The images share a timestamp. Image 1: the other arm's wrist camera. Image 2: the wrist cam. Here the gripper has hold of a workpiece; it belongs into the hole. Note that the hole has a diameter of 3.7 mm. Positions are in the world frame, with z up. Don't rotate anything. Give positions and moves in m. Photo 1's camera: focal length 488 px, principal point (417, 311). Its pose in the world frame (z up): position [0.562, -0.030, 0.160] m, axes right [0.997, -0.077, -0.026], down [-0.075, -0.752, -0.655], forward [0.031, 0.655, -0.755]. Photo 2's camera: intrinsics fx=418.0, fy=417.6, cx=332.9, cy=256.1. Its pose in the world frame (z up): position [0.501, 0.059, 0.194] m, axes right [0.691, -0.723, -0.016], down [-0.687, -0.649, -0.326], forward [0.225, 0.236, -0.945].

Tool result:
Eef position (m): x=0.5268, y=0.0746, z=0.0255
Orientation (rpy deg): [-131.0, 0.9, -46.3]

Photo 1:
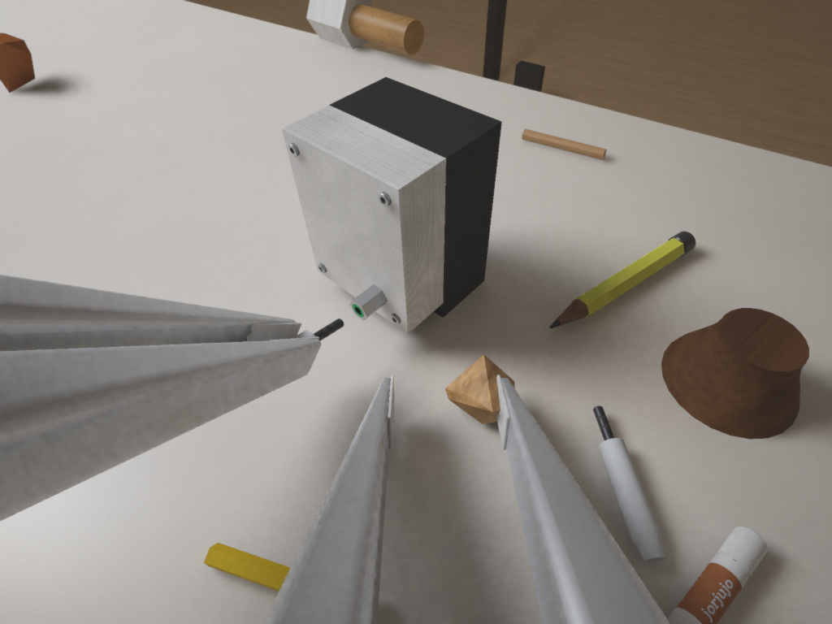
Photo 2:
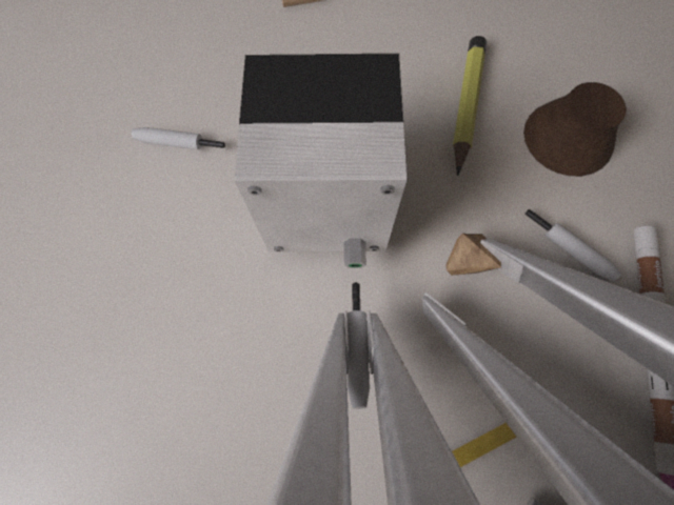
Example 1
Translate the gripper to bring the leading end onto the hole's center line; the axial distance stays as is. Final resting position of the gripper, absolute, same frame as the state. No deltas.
x=0.5268, y=0.0746, z=0.0247
